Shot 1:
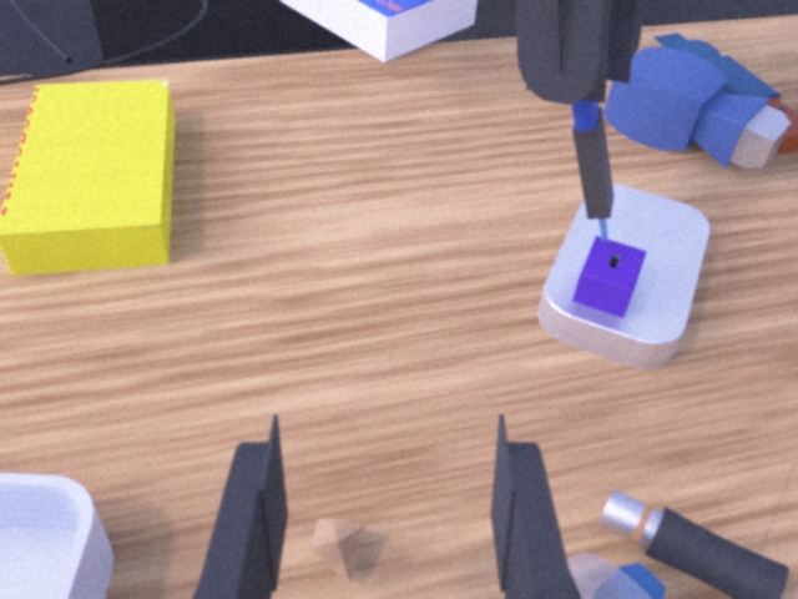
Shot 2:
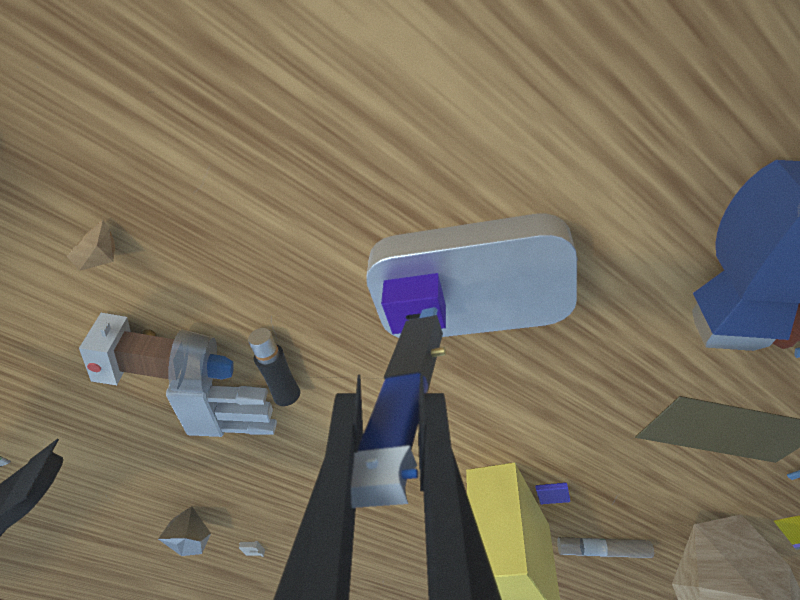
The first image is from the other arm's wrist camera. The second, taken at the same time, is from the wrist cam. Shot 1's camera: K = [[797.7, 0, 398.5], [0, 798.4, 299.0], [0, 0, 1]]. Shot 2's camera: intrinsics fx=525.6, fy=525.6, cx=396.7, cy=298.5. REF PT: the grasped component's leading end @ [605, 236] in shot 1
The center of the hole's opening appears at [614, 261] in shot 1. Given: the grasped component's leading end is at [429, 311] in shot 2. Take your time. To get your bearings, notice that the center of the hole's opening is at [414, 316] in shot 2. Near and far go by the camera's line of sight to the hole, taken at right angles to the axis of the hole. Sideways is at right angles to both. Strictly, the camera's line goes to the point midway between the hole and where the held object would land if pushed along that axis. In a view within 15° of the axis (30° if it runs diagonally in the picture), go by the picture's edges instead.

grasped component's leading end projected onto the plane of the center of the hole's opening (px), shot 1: [603, 243]
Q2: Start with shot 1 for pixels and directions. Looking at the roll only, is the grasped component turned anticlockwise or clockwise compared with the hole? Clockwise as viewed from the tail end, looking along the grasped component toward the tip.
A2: anticlockwise
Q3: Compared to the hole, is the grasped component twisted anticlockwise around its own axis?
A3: yes
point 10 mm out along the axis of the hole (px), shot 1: [623, 236]
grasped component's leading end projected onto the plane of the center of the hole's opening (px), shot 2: [429, 304]
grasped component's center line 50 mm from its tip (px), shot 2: [399, 404]
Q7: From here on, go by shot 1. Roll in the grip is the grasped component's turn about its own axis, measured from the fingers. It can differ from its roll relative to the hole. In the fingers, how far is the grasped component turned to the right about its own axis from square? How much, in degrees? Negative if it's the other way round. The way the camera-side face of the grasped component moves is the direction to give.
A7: 18
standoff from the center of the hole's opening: 0.0031 m
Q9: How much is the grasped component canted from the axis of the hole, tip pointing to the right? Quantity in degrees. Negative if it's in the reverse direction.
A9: 20
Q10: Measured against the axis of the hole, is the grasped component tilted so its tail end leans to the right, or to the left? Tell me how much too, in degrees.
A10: left, 20°
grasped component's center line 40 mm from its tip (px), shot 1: [588, 124]
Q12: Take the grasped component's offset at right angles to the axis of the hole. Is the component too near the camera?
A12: No
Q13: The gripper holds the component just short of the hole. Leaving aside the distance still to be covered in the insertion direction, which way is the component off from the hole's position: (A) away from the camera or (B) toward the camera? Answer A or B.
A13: A
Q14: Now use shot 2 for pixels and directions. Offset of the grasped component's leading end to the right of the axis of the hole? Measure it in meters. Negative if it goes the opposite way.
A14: 0.0052
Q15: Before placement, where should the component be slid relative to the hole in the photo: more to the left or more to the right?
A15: It should be slid more to the left.
